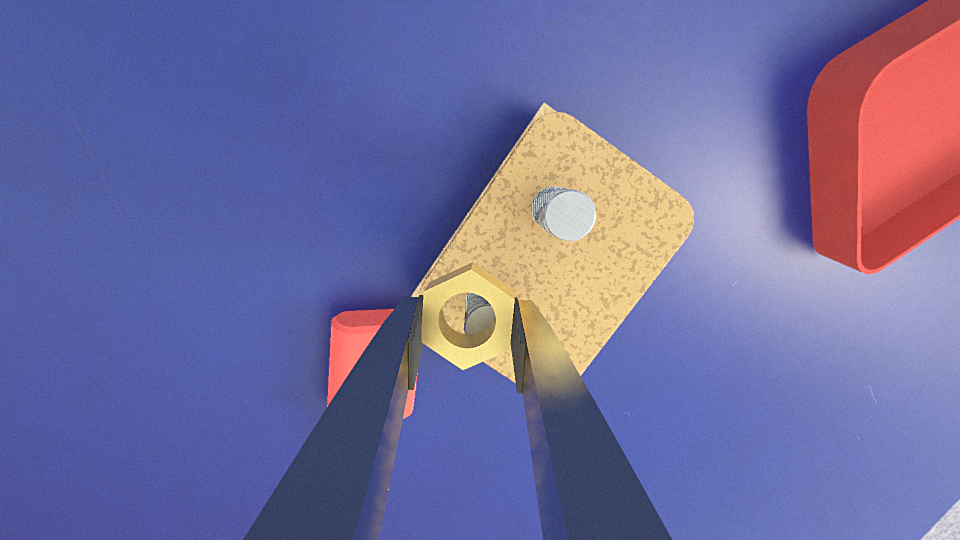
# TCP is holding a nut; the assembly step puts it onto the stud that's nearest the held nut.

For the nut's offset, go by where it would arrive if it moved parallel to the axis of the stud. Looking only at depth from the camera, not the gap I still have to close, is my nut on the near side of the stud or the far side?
It's on the near side.
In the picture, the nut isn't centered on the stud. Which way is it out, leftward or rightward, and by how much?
Leftward, 6.1 mm
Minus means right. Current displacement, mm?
6.1 mm
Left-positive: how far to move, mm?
-6.1 mm
